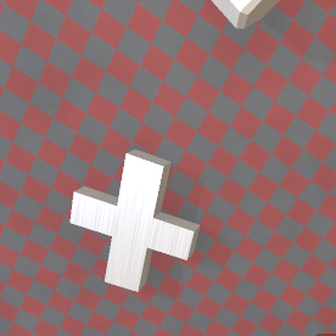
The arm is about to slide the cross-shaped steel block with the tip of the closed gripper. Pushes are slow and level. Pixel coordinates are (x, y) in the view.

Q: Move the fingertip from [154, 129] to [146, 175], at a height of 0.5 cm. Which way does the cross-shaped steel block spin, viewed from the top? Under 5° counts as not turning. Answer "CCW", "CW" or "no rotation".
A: no rotation
